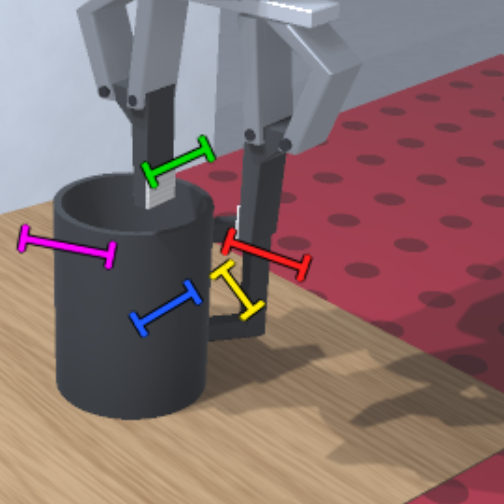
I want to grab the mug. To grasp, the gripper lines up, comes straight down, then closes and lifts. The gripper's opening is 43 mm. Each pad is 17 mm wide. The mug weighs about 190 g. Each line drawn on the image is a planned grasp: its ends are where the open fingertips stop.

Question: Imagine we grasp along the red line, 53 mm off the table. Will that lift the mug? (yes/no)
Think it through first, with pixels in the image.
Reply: Open fingertips: [228, 241] and [303, 267]
Way in: clear.
The fingers overlap it by 24 mm from their tips.
They only catch its edge, so the first finger pushes it aside.
Answer: no
